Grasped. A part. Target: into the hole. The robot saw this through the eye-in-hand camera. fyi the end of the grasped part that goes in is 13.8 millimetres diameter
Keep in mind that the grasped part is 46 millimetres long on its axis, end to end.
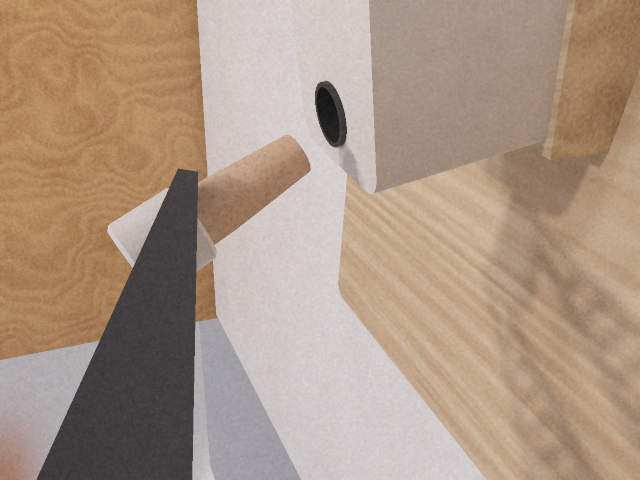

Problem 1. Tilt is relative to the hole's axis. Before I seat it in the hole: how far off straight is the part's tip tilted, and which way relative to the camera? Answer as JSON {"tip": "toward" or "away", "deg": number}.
{"tip": "away", "deg": 3}

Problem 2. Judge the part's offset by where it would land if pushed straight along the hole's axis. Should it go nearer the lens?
No

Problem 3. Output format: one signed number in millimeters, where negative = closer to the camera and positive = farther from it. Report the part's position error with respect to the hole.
-6.1

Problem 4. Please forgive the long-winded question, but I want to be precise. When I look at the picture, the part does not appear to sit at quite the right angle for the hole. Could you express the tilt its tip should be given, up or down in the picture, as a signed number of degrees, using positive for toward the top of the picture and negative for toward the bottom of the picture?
-17°

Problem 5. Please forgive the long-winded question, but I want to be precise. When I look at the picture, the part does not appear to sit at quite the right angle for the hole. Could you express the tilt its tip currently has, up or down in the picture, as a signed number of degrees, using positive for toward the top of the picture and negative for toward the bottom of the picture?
+17°

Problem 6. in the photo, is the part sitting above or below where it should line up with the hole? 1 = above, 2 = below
2

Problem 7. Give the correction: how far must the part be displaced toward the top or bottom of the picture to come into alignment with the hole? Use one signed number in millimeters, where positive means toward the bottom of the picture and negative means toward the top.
-7.1 mm
